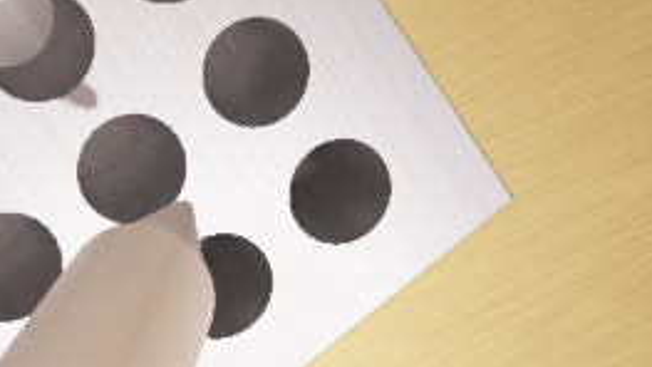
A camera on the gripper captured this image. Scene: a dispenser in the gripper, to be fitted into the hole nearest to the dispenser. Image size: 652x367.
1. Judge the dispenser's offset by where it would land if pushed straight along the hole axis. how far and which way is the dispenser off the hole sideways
1.2 mm right
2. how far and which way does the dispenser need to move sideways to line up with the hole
1.2 mm left
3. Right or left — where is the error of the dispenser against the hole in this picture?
Right
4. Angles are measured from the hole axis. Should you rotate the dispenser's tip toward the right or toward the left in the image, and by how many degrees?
Toward the left, 22°
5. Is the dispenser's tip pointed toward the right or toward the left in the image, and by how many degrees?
Toward the right, 22°
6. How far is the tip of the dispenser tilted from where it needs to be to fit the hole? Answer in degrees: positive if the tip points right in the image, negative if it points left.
+22°
